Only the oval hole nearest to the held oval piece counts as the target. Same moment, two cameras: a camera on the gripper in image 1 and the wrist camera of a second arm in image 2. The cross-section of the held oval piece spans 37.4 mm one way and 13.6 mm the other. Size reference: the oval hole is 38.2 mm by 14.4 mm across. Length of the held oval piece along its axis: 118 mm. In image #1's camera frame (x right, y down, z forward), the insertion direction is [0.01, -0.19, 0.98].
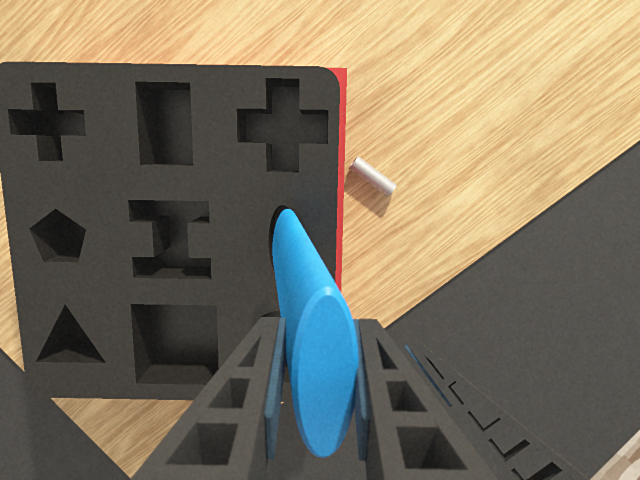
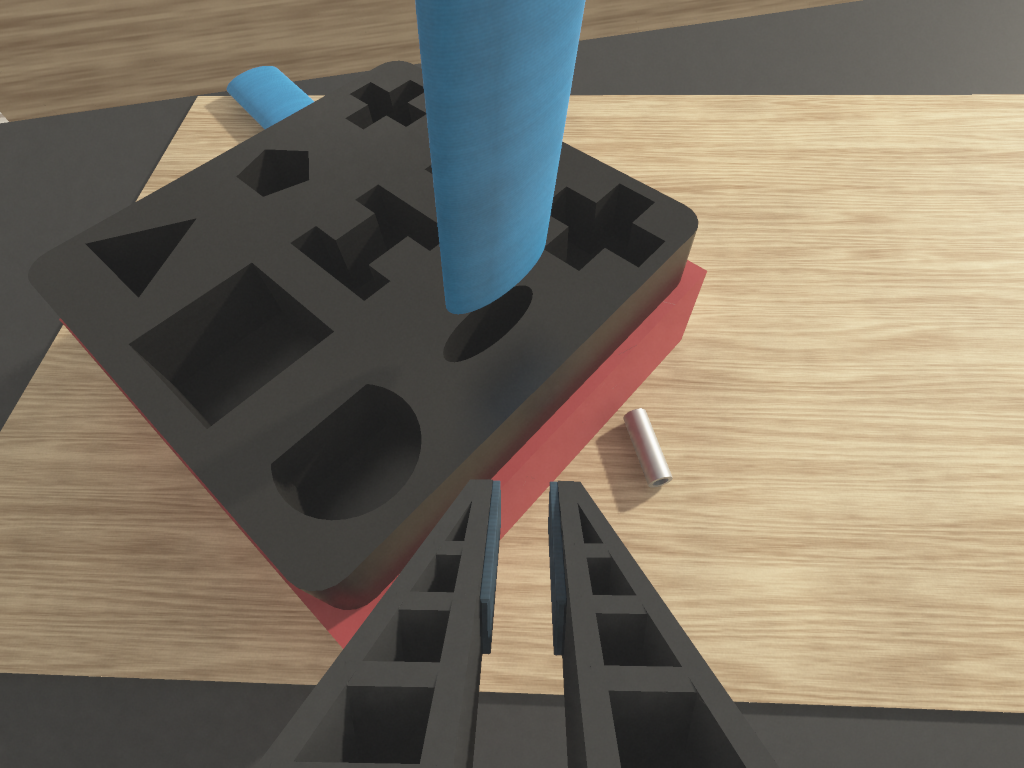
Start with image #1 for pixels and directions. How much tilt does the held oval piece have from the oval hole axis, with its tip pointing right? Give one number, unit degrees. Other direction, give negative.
-8
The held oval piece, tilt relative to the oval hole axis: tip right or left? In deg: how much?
left, 8 deg
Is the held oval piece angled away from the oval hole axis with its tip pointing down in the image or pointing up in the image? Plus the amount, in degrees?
up, 1 deg
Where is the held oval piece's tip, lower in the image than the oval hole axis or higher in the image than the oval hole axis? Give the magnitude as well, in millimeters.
higher, 1.3 mm
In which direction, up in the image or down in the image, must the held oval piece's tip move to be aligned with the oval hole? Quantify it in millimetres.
down, 1.3 mm
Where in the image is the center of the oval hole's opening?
(282, 242)
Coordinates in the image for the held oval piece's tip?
(287, 249)
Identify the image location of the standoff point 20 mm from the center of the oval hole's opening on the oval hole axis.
(278, 250)
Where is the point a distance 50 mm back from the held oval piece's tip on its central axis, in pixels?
(296, 280)
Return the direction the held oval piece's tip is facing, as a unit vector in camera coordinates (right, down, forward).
[-0.13, -0.21, 0.97]
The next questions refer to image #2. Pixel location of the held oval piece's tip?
(497, 272)
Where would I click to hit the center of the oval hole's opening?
(489, 322)
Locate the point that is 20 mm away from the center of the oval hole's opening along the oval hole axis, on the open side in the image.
(483, 278)
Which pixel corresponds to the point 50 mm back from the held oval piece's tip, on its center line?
(505, 113)
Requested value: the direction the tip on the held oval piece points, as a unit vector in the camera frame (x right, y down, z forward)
[-0.07, 0.42, 0.90]
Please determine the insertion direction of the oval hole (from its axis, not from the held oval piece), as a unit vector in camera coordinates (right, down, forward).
[0.02, 0.51, 0.86]
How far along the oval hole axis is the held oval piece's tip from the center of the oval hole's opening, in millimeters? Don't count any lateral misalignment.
24.1 mm
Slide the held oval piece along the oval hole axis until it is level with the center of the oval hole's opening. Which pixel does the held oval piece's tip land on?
(502, 326)
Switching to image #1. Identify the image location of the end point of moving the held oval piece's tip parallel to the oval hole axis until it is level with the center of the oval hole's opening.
(291, 239)
